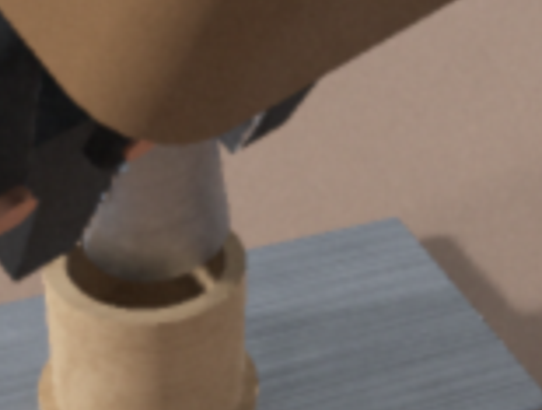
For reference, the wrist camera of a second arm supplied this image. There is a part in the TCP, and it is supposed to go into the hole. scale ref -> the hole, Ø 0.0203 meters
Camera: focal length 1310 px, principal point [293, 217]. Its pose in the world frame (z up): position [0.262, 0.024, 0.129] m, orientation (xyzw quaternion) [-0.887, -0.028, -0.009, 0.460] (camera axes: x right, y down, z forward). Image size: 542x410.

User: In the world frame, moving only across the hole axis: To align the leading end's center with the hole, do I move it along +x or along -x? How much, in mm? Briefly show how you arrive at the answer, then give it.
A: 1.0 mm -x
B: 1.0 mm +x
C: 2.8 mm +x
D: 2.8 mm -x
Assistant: Move right ≈ -1.5 mm, along [0.99, 0.14, 0.00]
Move farther from the camera ≈ -3.3 mm, along [-0.14, 0.99, 0.00]
x: -1.5 × 0.99 + -3.3 × -0.14 = -1.0 mm
=> A
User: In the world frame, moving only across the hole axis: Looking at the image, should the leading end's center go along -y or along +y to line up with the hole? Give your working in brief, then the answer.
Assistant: Move right ≈ -1.5 mm, along [0.99, 0.14, 0.00]
Move farther from the camera ≈ -3.3 mm, along [-0.14, 0.99, 0.00]
y: -1.5 × 0.14 + -3.3 × 0.99 = -3.5 mm
=> -y
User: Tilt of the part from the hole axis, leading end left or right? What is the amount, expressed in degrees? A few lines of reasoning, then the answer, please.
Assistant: Leading end at [156, 228]
10 mm back along its center line: [144, 168]
If it were straight, that would be at [155, 161]
The difference has a component of 11.4 px left
At about 8.22 px/mm, that's 11.4 / 8.22 = 1.4 mm
Its upper end leans asin(1.4 / 10) = 8° that way, so its leading end points right
=> 8° right
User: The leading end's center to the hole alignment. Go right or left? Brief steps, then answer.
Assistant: Leading end at [156, 228], hole at [145, 258]
Gap along the axis ≈ 2.4 mm
Pushed straight in, it lands at [157, 243]
Its miss has a component of 11.8 px right
Scale that way ≈ 7.91 px/mm
Offset = 11.8 / 7.91 = 1.5 mm
=> left
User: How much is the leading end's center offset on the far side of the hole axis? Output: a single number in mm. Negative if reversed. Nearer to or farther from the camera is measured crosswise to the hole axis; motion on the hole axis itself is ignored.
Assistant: 3.3
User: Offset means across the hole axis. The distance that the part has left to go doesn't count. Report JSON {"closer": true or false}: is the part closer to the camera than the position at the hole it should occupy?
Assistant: {"closer": false}
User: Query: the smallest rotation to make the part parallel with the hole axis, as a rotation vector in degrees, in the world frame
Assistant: [-8, 7, 0]
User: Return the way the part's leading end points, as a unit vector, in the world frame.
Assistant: [0.12, 0.14, -0.98]
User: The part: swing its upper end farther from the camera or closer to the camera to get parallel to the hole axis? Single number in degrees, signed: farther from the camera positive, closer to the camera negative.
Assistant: 7
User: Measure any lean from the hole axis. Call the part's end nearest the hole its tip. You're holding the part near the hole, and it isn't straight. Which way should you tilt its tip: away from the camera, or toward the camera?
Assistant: toward
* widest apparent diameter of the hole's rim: 161 px
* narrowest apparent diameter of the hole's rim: 97 px
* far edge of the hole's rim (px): [144, 212]
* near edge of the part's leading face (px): [159, 280]
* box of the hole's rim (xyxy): [64, 212, 226, 310]
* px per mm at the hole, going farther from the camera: 4.8
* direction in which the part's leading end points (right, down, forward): [0.08, 0.73, 0.68]
